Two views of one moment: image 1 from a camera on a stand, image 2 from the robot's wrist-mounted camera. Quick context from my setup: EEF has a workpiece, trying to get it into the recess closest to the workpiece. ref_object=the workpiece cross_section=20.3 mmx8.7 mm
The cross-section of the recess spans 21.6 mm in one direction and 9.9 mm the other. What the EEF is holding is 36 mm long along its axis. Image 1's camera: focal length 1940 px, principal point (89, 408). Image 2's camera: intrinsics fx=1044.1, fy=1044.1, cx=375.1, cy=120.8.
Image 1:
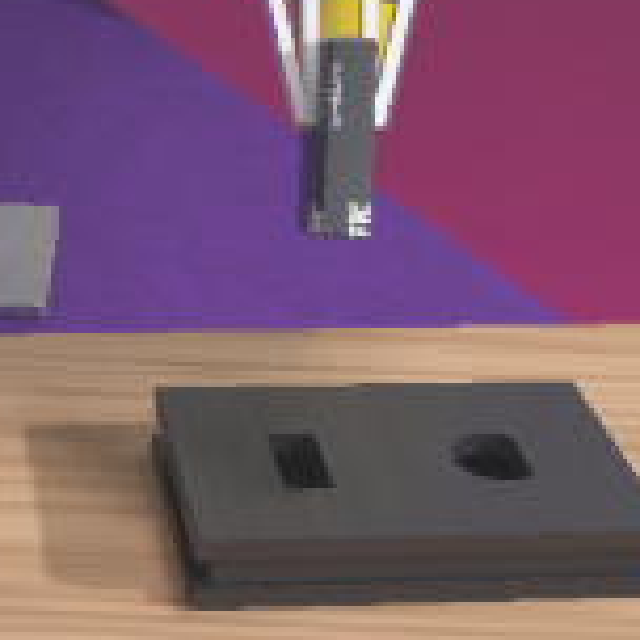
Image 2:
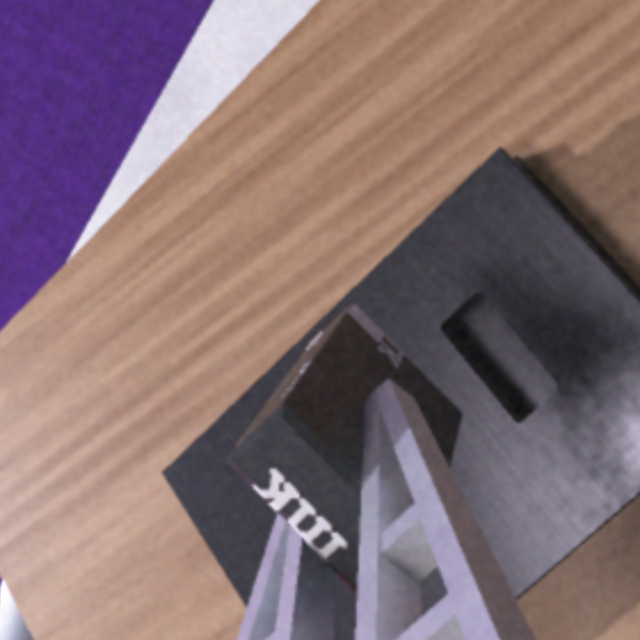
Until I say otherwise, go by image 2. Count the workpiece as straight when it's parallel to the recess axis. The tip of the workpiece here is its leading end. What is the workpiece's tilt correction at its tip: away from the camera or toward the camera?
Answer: The tip needs 10° toward the camera.
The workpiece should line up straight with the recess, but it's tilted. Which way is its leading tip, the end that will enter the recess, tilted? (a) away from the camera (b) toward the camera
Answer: a
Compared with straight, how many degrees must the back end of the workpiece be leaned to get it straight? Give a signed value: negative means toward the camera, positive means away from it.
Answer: +10°
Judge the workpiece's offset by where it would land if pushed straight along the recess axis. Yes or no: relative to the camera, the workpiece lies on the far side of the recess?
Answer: Yes
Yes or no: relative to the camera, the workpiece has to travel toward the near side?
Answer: Yes
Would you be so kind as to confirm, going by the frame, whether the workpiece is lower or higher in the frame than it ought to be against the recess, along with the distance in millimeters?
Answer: Lower, 1.0 mm
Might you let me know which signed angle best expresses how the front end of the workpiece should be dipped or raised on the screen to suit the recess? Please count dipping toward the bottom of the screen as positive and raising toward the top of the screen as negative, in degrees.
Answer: +19°
